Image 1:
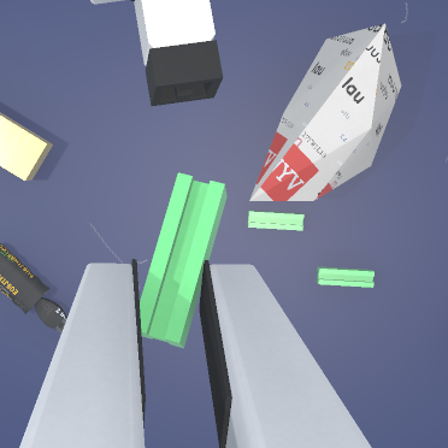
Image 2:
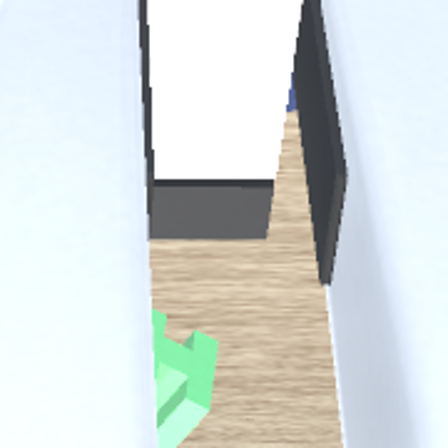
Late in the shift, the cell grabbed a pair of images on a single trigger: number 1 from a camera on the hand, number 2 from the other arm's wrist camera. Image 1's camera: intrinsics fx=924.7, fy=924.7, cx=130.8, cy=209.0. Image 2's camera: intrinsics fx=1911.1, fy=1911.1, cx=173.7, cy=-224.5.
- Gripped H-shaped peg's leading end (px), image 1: (203, 184)
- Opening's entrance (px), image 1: (185, 92)
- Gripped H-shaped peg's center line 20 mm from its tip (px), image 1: (165, 312)
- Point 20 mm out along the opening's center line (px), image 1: (207, 216)
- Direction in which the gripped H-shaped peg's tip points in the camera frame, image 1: [0.29, -0.94, 0.20]
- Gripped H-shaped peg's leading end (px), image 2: (176, 356)
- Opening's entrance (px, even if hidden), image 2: (193, 185)
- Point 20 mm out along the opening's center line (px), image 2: (175, 343)
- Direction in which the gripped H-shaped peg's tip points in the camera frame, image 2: [0.49, -0.71, -0.50]
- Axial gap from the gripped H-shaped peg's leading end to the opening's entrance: 15.8 mm
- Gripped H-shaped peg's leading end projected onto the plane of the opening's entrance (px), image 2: (190, 229)
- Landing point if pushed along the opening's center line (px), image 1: (185, 84)

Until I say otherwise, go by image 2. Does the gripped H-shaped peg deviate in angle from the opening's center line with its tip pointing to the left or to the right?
Right

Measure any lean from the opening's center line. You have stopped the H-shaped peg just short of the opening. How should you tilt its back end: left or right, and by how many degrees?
Right, 25°

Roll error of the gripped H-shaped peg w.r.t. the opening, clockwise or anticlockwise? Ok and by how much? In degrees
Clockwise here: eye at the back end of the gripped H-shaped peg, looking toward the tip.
Anticlockwise, 11 degrees

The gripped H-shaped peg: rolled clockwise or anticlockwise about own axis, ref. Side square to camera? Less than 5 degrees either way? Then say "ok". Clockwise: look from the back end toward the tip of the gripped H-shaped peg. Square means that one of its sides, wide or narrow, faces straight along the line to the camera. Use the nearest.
Clockwise

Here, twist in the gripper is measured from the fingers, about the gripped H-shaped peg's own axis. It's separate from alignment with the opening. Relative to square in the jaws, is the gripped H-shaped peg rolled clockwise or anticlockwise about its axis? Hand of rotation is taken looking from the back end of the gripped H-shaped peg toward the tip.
Anticlockwise

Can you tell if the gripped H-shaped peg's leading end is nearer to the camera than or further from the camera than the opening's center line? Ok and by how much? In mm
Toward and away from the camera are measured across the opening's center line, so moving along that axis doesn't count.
Nearer, 4.2 mm
